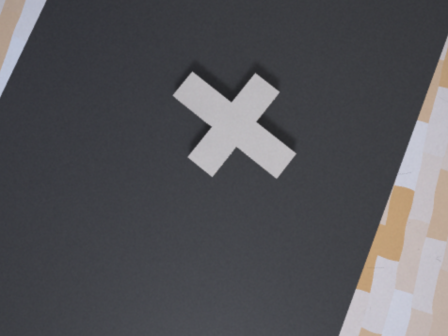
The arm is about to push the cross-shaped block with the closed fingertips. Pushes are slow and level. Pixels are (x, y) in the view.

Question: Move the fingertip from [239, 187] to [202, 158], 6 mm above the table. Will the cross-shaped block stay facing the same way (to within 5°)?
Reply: No
